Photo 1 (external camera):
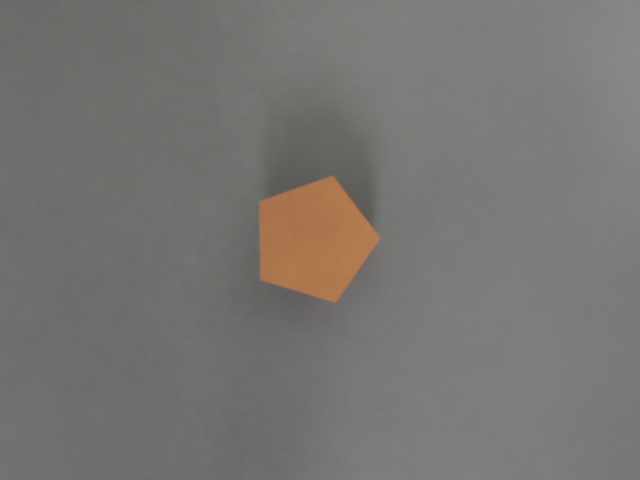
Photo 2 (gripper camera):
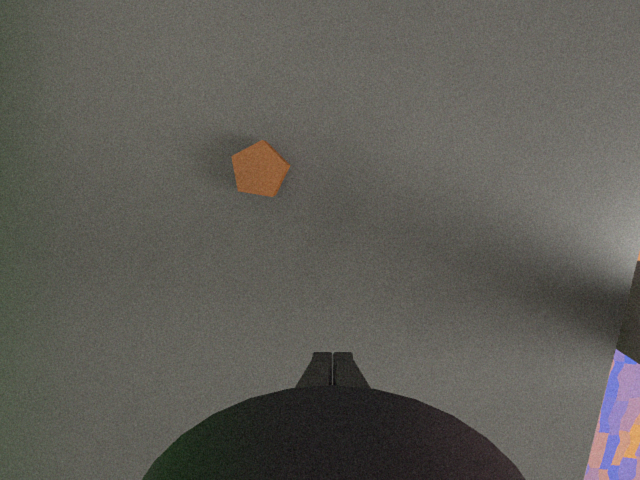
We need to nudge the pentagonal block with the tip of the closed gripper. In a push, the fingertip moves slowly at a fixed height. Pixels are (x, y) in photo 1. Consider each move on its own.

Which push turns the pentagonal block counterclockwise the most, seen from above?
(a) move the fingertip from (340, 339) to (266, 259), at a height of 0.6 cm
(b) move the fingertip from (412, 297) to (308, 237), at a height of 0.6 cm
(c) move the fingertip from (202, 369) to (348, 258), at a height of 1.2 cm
(c)
